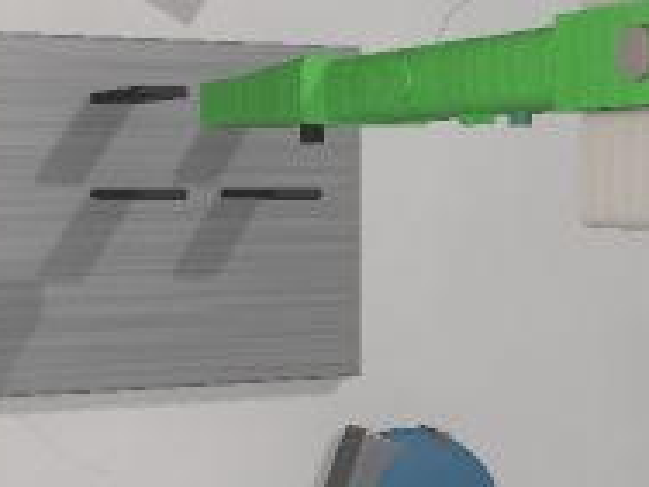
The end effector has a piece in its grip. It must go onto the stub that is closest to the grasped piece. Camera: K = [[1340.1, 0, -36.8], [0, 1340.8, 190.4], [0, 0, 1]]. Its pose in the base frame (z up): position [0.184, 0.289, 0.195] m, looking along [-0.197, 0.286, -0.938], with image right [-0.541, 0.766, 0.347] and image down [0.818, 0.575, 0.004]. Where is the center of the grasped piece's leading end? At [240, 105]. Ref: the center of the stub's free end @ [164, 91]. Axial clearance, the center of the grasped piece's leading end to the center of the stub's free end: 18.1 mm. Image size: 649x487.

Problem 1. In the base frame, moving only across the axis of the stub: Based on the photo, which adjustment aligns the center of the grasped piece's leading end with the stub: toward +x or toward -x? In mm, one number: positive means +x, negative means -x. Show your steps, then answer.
Move toward the bottom of the picture ≈ -3.2 mm, along [0.74, 0.67, 0.00]
Move away from the viewer ≈ -1.2 mm, along [-0.67, 0.74, 0.00]
x: -3.2 × 0.74 + -1.2 × -0.67 = -1.6 mm
=> -1.6

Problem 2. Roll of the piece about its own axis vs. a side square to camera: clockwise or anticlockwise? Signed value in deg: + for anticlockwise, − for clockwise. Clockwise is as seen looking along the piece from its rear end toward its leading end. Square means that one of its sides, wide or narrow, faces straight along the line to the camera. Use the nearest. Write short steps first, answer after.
Across its leading end, its midline runs from [240, 127] to [240, 83]
Square to the camera, that would run from [242, 127] to [238, 83]
So it's rolled about 7° clockwise
=> -7

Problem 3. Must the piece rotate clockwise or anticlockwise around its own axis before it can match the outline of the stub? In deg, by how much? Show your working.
Across its leading end, its midline runs from [240, 127] to [240, 83]
Matched to the stub, that would run from [240, 127] to [240, 83]
So it's rolled about 0°
=> 0 degrees

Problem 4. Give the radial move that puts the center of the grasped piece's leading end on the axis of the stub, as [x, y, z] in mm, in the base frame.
[-1.5, -3.0, 0.0]

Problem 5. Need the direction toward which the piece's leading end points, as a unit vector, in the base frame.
[0.00, 0.00, -1.00]

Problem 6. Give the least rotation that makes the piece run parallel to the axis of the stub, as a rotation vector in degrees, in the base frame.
[0, 0, 0]
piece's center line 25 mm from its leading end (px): [356, 92]
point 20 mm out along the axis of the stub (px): [238, 81]
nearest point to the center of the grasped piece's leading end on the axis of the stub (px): [230, 82]
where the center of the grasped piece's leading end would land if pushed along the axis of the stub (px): [173, 112]
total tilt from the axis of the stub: 0 degrees
